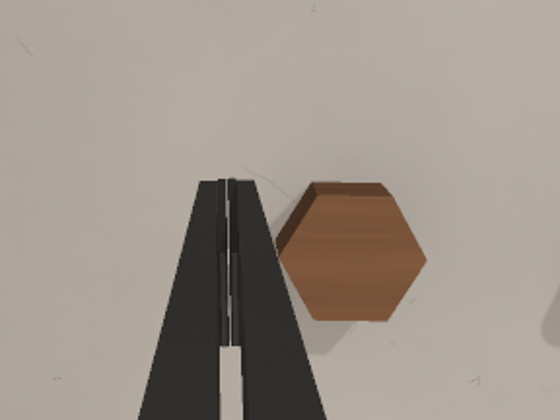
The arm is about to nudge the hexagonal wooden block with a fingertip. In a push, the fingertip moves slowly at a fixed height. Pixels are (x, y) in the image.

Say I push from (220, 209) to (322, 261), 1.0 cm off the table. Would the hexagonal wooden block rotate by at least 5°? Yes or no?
Yes
